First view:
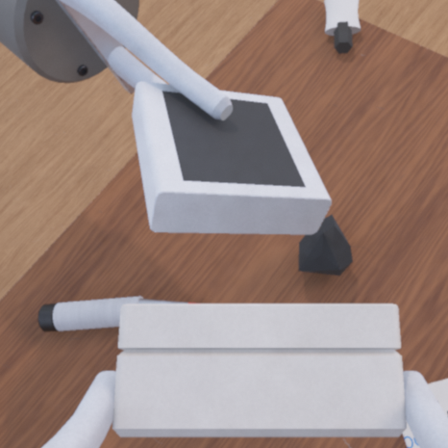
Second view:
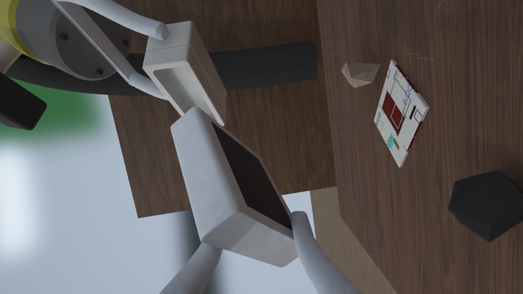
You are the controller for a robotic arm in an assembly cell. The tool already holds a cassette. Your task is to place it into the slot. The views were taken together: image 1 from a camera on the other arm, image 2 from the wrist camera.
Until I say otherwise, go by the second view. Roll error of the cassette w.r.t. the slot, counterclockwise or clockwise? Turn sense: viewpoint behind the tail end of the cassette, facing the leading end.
Counterclockwise

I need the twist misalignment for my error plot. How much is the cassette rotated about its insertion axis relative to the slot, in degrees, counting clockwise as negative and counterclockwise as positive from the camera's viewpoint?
20°

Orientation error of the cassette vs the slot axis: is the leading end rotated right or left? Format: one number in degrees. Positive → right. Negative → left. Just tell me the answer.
-16

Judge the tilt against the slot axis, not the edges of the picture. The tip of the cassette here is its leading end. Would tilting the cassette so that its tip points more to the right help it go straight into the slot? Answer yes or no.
yes

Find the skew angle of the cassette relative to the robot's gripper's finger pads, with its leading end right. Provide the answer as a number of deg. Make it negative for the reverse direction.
-21

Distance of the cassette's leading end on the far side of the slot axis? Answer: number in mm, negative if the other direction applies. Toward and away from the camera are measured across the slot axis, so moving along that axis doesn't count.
-12.6

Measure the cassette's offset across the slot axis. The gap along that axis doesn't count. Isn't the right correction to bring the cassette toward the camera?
No

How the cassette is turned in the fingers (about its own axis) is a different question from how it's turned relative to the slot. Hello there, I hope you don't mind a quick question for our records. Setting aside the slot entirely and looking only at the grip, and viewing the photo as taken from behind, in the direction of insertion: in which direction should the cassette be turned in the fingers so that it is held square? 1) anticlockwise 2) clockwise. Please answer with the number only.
2

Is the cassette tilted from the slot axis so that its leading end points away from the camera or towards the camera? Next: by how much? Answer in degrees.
24° away

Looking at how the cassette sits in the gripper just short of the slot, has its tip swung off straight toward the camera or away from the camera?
Its tip has swung 24° away from the camera.
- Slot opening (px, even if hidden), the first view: (259, 311)
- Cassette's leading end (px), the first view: (244, 215)
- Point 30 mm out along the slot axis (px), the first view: (259, 197)
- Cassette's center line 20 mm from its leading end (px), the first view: (230, 172)
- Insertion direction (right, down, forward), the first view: [0.00, 0.96, -0.27]
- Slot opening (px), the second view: (189, 101)
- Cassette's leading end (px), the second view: (221, 145)
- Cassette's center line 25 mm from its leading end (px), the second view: (237, 182)
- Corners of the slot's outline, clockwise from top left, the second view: (150, 70), (183, 66), (219, 123), (194, 126)
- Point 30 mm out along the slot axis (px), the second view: (184, 148)
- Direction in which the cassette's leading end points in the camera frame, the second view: [-0.37, -0.65, 0.67]
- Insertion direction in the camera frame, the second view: [-0.01, -0.90, 0.44]
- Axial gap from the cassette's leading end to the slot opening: 32.6 mm
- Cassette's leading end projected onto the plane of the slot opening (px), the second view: (224, 91)
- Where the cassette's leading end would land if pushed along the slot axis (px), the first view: (243, 323)
